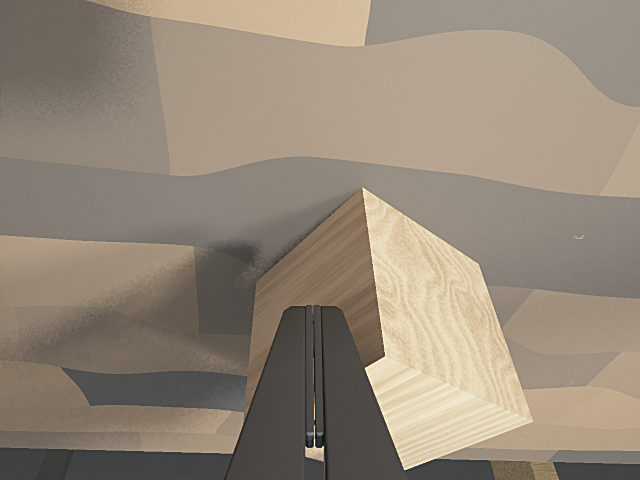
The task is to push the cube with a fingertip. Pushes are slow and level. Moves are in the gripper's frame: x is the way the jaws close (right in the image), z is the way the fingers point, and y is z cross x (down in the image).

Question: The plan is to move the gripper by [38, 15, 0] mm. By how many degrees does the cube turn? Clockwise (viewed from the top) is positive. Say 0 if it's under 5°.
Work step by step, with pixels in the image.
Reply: The push goes from [312, 313] to [458, 346].
In the image, it goes mostly right.
The center of mass is at [374, 341]. Projected to the push's height, it's at [379, 388].
The push's line passes above the center of mass.
Pushing right, above the center of mass, turns it clockwise.
Answer: 41

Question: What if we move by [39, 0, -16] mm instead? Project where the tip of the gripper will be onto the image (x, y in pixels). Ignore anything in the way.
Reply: [498, 373]

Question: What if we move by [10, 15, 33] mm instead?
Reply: [344, 253]

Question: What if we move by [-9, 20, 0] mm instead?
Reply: [279, 357]

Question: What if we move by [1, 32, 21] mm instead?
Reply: [315, 318]

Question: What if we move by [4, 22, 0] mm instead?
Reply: [325, 361]
